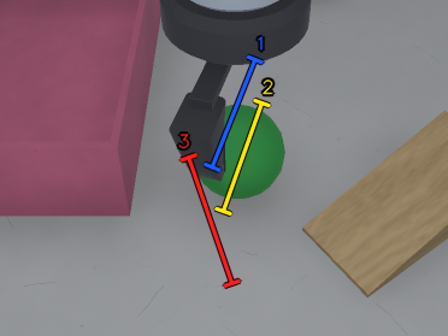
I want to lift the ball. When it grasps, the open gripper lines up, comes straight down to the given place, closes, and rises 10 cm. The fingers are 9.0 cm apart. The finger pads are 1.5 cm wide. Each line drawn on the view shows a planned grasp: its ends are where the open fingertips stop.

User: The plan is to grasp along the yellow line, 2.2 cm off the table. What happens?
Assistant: It's held firmly, and lifts cleanly.
